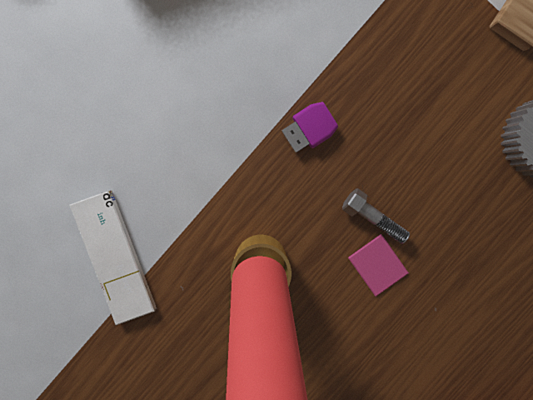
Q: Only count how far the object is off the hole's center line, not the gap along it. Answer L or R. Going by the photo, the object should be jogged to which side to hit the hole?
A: R
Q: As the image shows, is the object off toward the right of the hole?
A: No
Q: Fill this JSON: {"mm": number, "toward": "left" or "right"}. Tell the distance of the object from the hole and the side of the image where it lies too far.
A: {"mm": 0.7, "toward": "left"}
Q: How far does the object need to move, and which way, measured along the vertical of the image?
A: 1.0 mm toward the bottom
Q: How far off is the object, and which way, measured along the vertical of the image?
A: 1.0 mm toward the top
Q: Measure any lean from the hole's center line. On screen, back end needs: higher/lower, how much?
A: Higher, 21°
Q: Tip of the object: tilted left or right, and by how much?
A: Left by 2°
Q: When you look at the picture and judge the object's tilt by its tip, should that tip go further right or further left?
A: The tip should go further right.
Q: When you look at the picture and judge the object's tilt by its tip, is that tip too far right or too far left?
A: The tip is too far left.
